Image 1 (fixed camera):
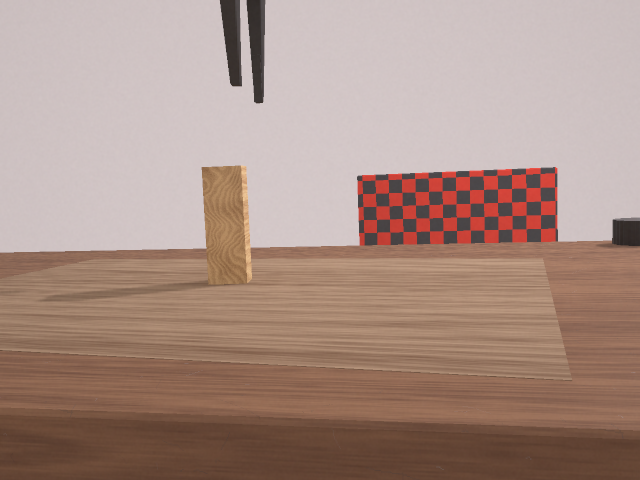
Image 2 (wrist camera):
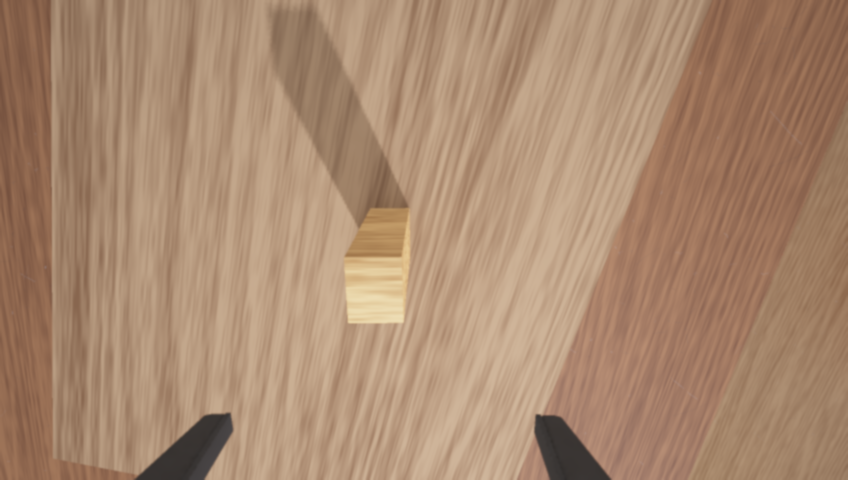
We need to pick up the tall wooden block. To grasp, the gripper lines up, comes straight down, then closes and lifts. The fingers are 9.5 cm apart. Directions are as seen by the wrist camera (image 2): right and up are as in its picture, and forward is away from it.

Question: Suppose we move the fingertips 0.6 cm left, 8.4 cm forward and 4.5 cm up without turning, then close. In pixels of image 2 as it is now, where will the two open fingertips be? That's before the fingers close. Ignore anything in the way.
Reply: (295, 263) and (480, 264)

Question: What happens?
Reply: It's held firmly, and lifts cleanly.

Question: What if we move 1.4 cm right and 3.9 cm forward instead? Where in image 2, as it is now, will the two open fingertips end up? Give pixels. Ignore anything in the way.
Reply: (311, 380) and (544, 381)

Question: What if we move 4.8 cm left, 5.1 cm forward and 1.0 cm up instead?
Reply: (174, 347) and (393, 348)

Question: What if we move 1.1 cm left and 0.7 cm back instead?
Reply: (186, 431) and (504, 432)

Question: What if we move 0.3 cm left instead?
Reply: (221, 421) and (523, 422)

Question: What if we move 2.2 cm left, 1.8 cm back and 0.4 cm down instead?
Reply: (122, 462) and (470, 463)

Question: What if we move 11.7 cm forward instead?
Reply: (321, 336) and (482, 337)

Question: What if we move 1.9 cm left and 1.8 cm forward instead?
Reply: (201, 399) and (467, 400)

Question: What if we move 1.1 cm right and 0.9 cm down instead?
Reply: (267, 449) and (567, 450)
